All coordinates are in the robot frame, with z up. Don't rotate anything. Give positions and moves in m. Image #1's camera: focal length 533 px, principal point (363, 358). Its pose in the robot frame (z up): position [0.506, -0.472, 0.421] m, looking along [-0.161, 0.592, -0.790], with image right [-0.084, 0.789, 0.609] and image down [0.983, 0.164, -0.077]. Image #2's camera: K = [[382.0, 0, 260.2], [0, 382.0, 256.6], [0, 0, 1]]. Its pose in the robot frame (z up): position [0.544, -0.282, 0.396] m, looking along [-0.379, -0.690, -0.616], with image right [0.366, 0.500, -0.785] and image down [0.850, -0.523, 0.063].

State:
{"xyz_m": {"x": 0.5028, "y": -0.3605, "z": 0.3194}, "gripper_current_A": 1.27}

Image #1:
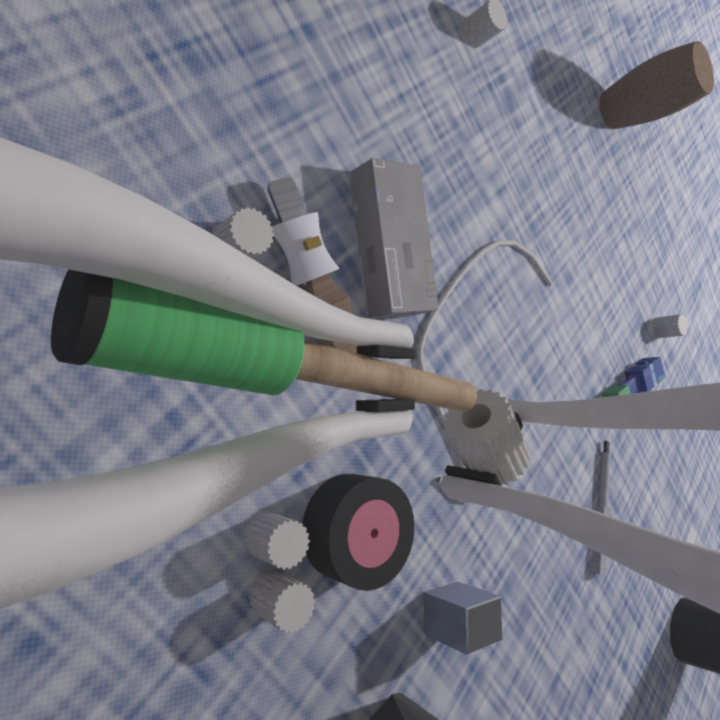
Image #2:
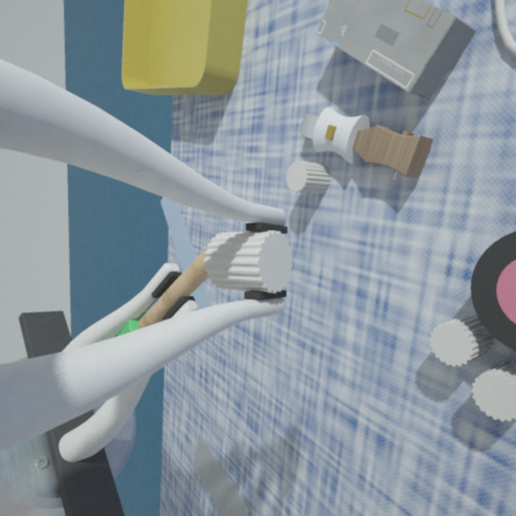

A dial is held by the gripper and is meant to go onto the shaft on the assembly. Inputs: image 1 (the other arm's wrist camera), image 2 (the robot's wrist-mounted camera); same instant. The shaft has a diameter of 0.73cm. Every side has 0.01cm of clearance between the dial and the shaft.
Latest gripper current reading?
1.27 A
